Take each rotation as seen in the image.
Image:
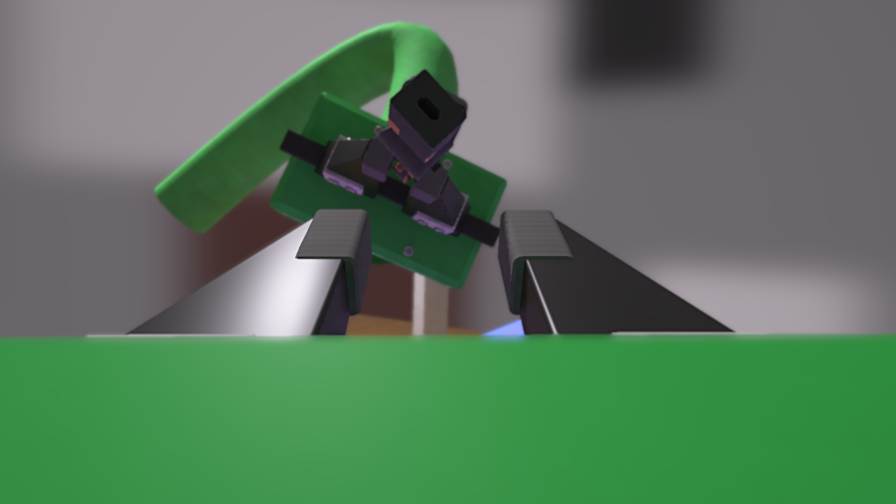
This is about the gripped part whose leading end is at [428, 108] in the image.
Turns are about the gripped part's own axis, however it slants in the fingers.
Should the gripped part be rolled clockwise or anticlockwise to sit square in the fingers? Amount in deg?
anticlockwise, 22.5°
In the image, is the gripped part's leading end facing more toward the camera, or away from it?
toward
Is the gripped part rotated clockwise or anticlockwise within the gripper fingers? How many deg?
clockwise, 22.5°
